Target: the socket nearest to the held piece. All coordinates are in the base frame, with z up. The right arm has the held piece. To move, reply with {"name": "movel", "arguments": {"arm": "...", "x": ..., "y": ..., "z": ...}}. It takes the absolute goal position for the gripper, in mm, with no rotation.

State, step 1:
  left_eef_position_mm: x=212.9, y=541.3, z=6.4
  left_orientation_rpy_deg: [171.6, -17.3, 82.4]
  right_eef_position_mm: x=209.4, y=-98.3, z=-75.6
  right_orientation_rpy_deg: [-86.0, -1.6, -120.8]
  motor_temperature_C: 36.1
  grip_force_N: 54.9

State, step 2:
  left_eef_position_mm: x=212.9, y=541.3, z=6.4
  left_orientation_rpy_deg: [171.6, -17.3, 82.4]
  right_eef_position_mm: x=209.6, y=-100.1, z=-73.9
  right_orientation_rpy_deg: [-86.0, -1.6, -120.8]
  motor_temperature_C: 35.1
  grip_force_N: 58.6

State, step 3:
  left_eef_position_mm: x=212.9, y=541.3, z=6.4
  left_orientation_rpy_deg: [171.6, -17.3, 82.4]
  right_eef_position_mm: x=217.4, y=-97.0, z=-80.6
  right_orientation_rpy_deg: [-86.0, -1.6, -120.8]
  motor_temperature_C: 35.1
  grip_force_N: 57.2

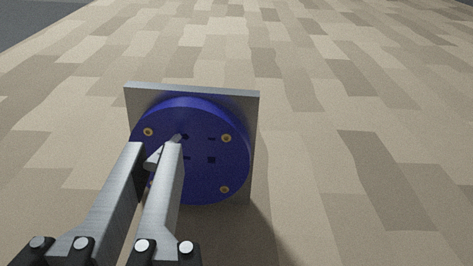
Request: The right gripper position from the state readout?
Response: x=217.4, y=-97.0, z=-80.6
